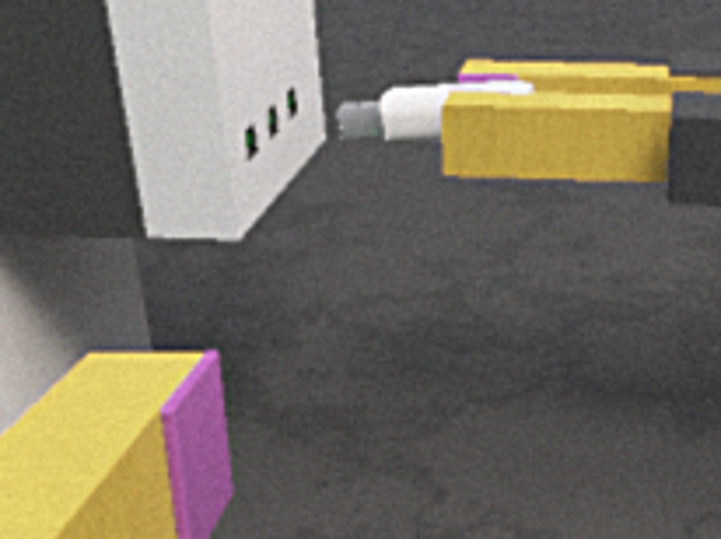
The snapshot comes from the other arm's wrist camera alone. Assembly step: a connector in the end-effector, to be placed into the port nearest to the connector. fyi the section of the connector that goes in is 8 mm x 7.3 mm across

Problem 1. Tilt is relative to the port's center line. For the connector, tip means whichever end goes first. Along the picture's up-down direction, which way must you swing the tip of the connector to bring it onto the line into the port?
Upward
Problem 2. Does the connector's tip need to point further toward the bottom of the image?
No
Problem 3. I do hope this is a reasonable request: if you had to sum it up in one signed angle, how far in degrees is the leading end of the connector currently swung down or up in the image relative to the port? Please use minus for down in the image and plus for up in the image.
-5.4°
